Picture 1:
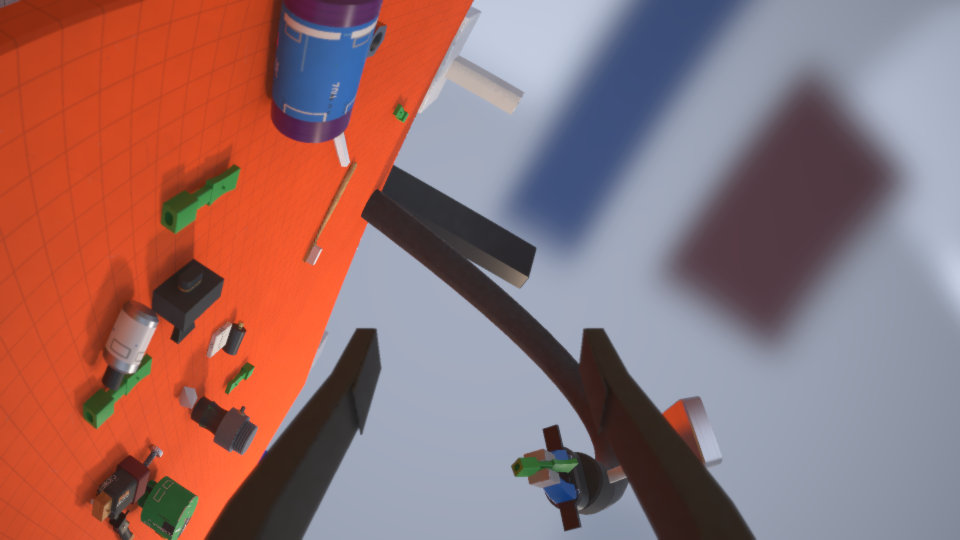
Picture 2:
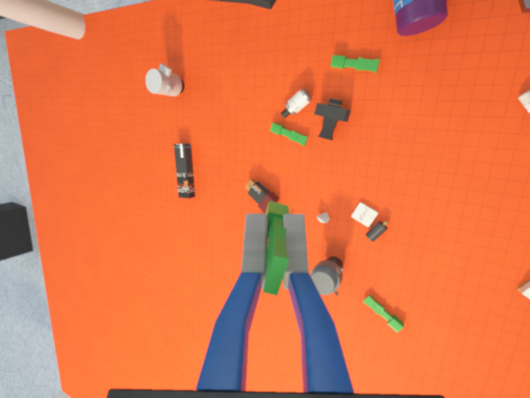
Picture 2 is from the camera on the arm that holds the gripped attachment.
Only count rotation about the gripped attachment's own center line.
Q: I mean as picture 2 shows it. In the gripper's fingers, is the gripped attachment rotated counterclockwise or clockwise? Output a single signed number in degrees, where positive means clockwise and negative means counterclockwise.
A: +15.1

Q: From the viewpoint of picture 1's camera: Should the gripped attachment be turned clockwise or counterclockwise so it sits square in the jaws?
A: clockwise

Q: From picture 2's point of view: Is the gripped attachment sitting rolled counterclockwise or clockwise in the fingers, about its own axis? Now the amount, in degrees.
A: clockwise, 15.1°

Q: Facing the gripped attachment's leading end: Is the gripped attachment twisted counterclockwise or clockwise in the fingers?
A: counterclockwise
